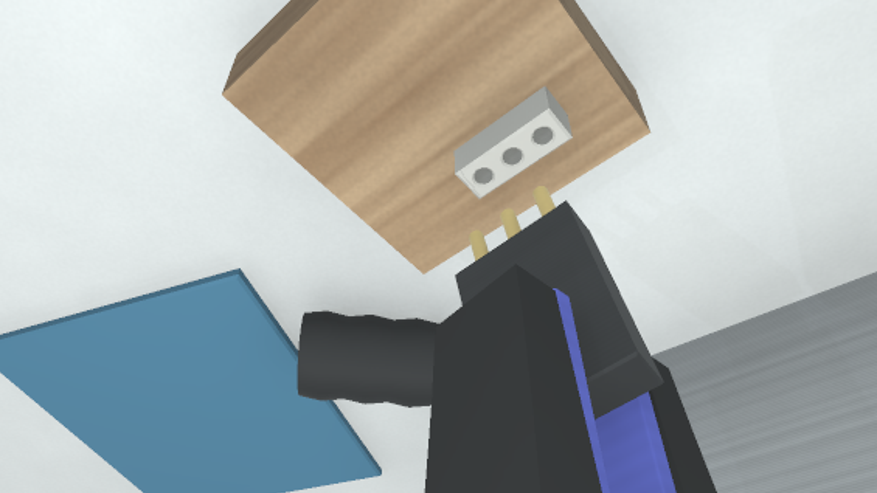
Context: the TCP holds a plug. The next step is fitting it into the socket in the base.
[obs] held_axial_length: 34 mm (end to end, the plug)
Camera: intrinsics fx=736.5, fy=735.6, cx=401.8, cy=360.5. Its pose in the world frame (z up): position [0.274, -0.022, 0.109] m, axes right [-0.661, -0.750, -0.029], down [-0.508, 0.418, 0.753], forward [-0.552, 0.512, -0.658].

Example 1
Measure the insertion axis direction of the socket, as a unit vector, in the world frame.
[0.00, 0.00, -1.00]

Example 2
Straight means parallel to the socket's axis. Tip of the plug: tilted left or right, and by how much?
Left by 8°

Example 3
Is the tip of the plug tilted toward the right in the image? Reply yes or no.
no

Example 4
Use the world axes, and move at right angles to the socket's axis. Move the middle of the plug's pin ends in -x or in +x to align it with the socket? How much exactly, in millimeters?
0.0 mm

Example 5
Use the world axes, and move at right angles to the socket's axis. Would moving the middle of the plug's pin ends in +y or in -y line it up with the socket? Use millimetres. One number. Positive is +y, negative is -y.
-1.7

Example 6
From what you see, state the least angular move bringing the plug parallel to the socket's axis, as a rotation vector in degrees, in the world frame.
[-8, 2, 0]

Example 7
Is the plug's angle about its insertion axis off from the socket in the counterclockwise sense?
No.

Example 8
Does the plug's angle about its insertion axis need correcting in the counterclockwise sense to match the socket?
Yes.

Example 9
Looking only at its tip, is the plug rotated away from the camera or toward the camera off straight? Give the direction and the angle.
Away from the camera, 2°

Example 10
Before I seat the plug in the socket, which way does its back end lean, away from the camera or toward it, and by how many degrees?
Toward the camera, by 2 degrees.

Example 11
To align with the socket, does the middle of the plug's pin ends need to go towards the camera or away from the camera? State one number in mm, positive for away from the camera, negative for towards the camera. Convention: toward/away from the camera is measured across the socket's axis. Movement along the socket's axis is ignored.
-0.8

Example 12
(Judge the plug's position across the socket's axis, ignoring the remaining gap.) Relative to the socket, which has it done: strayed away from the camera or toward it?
away

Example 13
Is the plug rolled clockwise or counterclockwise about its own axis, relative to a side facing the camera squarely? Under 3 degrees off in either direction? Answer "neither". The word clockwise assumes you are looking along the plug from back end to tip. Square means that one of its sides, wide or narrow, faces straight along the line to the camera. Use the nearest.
counterclockwise

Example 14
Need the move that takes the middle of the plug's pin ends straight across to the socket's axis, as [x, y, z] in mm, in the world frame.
[0.0, -1.7, 0.0]

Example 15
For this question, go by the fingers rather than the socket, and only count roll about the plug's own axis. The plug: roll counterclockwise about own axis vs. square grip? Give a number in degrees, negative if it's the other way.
-12

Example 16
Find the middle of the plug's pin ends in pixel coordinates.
[507, 215]

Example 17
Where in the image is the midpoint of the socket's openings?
[512, 157]

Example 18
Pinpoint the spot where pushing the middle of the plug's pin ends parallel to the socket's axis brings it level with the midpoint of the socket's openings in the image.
[502, 164]

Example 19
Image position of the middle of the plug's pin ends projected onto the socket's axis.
[518, 208]
